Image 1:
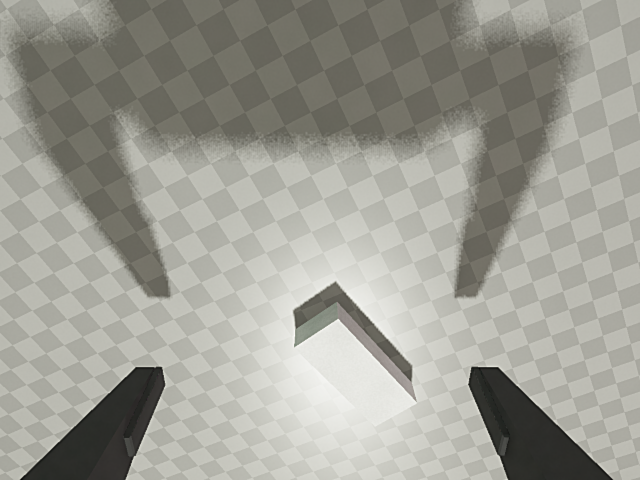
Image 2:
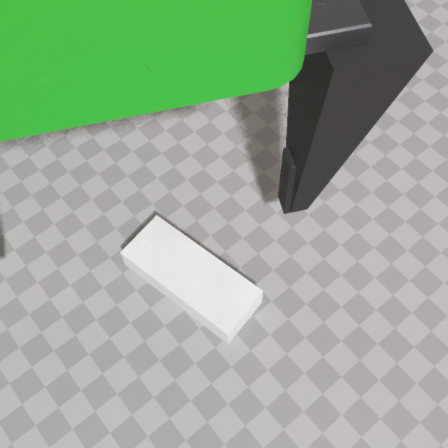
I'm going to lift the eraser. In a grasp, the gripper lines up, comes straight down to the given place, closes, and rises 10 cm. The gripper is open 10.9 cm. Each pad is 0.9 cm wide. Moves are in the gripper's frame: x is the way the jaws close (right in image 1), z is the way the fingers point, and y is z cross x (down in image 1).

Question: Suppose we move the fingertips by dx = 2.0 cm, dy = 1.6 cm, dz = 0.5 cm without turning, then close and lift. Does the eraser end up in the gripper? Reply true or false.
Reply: false
